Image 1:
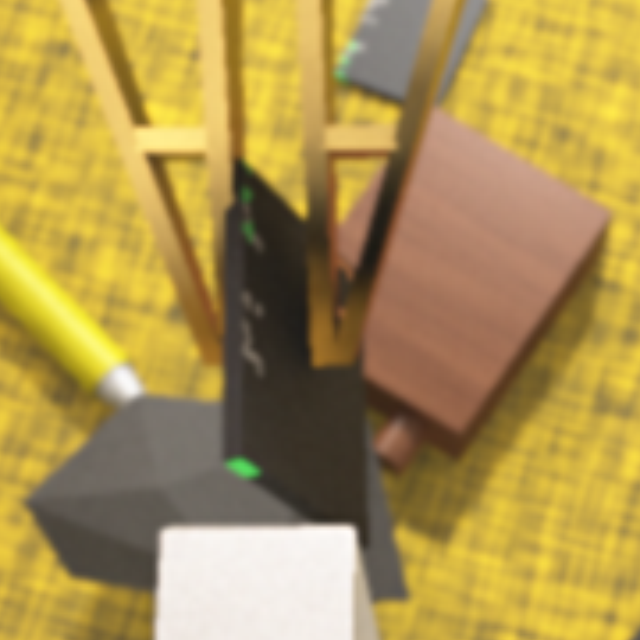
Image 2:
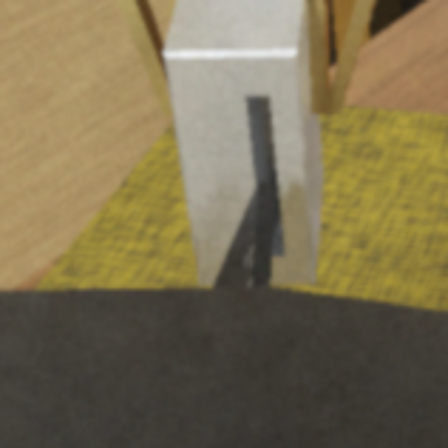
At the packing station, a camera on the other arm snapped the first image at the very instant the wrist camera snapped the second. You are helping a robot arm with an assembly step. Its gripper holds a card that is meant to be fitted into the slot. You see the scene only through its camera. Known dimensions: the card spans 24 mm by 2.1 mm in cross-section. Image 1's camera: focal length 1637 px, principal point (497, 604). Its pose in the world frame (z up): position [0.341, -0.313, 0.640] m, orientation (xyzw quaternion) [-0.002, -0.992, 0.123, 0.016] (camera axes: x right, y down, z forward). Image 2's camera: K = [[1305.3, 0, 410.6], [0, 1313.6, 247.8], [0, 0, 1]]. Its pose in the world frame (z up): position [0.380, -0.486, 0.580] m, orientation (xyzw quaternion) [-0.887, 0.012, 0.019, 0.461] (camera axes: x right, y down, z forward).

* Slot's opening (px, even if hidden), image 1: (257, 600)
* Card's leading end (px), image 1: (300, 508)
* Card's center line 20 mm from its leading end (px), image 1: (298, 324)
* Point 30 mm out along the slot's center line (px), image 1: (268, 307)
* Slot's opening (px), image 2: (266, 180)
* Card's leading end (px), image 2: (234, 256)
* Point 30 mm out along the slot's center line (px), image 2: (244, 352)
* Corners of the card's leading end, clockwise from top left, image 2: (258, 179), (275, 184), (213, 325), (196, 321)
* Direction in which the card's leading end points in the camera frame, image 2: [-0.05, -0.66, 0.75]
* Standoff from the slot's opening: 10 mm
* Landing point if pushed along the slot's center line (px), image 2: (242, 202)
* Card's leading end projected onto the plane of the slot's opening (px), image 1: (297, 611)

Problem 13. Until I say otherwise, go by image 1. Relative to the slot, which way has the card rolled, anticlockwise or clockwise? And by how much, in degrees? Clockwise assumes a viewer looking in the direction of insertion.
24° clockwise

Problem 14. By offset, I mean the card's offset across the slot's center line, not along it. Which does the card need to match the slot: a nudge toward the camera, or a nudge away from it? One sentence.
It needs a nudge toward the camera.

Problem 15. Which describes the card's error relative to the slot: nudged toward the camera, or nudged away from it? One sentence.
It's nudged away from the camera.

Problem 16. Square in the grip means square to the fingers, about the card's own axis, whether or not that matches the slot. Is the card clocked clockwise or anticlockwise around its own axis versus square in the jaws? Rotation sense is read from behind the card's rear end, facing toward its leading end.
Clockwise

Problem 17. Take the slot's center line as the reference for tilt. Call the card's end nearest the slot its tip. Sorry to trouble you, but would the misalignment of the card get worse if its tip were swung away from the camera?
No

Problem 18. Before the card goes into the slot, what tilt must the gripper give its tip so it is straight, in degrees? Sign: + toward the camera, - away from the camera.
-2°

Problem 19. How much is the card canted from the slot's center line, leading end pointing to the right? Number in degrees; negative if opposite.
2

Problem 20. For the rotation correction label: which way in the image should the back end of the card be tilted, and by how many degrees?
Right, 2°

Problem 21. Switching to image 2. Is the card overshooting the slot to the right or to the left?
left

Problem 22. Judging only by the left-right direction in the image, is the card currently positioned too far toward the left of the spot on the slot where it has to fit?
Yes

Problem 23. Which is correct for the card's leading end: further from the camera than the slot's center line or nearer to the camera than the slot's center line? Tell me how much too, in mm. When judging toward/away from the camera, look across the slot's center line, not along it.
4 mm further

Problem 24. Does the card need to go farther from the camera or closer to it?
Closer to the camera, by 4 mm.
